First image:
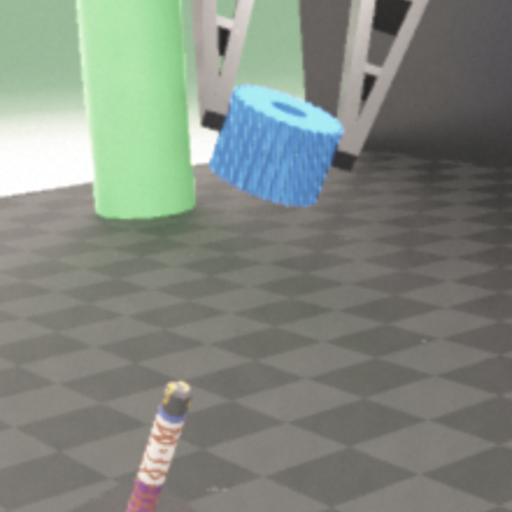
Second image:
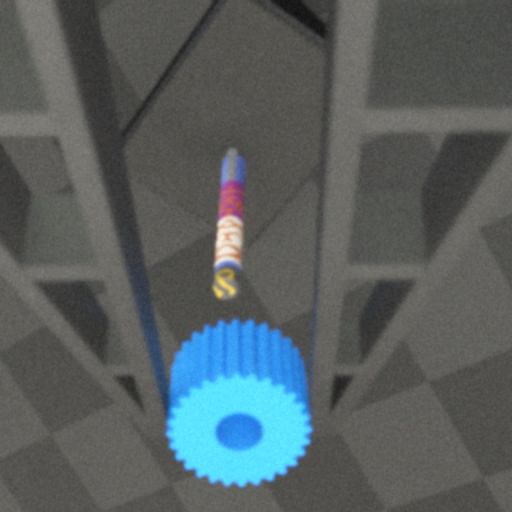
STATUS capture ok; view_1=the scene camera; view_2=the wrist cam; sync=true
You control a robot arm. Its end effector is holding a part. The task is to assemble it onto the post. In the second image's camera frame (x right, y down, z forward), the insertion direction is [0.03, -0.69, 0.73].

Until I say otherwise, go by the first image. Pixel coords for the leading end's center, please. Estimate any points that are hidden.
(263, 181)
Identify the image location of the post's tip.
(180, 386)
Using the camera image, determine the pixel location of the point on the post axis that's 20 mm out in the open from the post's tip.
(205, 311)
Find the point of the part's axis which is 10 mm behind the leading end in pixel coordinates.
(278, 138)
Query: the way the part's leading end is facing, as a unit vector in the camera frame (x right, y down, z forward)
[-0.36, 0.86, 0.35]
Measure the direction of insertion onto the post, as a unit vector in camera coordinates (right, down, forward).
[-0.33, 0.81, 0.48]
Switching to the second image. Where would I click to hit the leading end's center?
(238, 375)
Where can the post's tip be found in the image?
(226, 291)
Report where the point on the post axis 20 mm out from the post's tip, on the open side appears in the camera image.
(222, 350)
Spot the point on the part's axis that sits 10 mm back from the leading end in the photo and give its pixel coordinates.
(238, 408)
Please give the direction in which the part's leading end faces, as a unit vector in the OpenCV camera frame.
[-0.01, -0.59, 0.81]
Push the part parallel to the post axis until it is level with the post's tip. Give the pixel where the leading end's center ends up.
(244, 231)
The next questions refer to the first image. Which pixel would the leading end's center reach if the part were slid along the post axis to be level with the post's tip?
(206, 352)
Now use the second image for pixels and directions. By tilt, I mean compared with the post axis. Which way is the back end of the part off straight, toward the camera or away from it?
Toward the camera, by 7.6°.
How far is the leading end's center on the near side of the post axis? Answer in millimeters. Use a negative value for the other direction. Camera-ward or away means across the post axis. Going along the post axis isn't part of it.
17
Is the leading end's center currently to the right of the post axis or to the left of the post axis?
right
